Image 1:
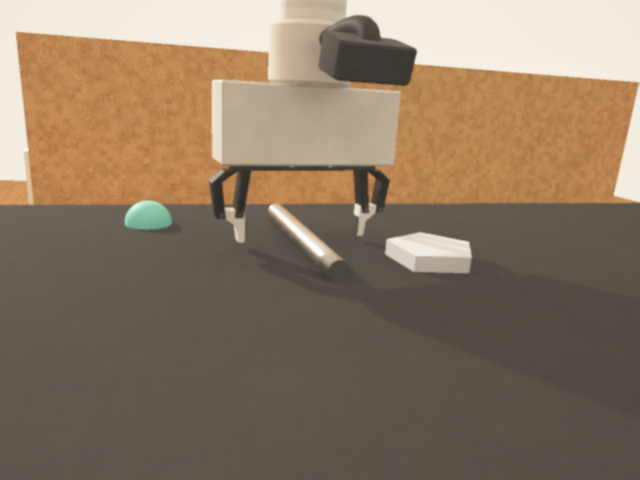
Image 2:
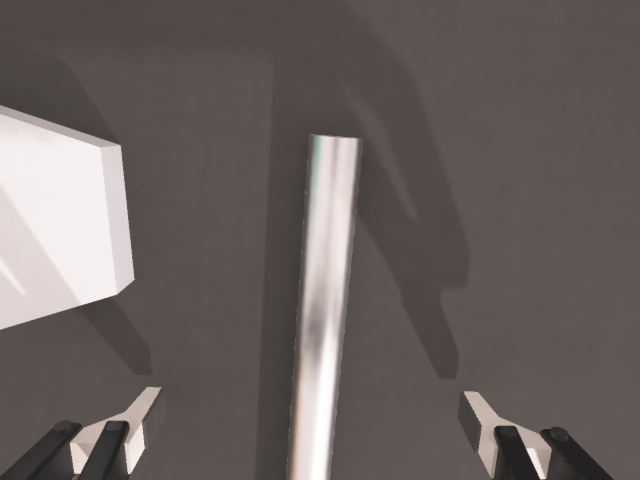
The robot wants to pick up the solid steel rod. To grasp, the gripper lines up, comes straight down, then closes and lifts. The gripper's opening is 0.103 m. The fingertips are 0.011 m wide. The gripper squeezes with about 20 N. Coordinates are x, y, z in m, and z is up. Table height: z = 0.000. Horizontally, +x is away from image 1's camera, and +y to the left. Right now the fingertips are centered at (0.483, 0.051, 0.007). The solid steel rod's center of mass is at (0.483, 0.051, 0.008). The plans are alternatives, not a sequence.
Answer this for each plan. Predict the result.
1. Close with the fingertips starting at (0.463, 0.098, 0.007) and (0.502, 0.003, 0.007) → It's held firmly, and lifts cleanly.
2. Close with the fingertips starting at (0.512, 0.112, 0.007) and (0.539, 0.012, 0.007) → It's held firmly, and lifts cleanly.
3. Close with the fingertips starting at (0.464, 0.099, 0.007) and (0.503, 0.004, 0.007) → It's held firmly, and lifts cleanly.
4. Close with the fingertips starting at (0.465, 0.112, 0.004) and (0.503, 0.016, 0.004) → It's held firmly, and lifts cleanly.
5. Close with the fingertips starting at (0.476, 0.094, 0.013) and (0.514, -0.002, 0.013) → It slips out of the fingers as they lift.
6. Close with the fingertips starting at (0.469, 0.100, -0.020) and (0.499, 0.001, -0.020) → A finger hits the table on the way in.
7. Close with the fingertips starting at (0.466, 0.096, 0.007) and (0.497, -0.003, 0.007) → It's held firmly, and lifts cleanly.
